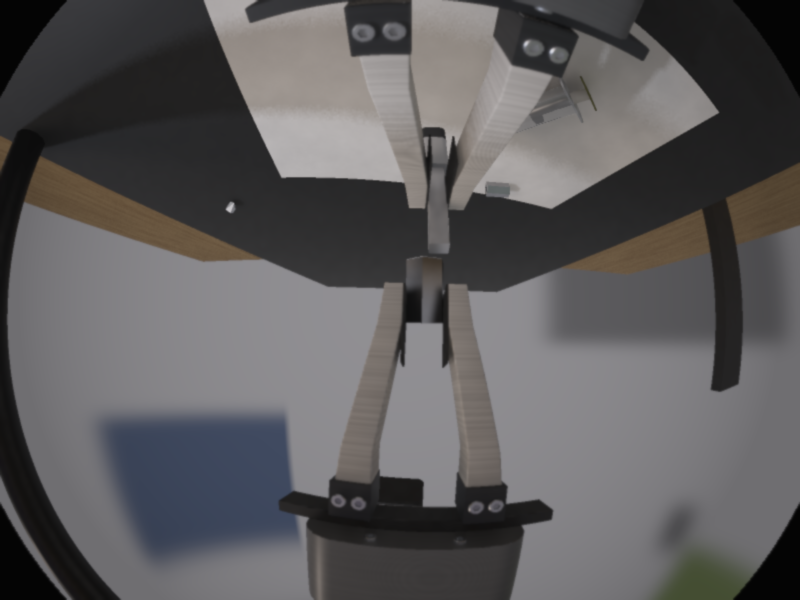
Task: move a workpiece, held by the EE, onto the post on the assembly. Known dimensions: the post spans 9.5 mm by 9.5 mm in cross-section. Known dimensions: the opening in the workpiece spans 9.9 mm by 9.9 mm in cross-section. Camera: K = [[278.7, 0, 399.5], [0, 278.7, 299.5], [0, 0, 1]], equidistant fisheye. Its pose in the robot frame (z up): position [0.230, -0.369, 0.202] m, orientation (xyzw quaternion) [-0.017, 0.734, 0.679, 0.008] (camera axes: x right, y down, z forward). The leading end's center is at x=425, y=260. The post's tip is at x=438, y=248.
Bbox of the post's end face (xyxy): [428, 243, 450, 253]
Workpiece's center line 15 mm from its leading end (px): x=425, y=292
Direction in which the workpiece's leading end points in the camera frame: [0.02, -1.00, 0.09]
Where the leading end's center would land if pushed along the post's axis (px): x=425, y=253
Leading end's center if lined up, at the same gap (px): x=439, y=255

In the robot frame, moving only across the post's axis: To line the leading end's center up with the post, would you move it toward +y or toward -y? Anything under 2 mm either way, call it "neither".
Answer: -y

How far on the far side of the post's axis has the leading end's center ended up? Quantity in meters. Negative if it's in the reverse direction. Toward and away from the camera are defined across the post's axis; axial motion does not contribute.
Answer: 0.0050

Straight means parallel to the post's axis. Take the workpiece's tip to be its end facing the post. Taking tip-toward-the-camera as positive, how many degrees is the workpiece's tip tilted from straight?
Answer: 14 degrees

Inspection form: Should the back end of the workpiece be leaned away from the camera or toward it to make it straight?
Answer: The back end should be leaned 14° toward the camera.

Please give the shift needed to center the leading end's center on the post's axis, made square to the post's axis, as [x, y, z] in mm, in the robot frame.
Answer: [-5.8, -5.6, -1.4]

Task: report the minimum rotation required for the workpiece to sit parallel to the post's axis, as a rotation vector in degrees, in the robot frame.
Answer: [14, 1, 0]

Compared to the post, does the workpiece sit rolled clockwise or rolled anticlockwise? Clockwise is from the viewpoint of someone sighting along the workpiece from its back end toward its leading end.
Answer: Clockwise
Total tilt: 14 deg
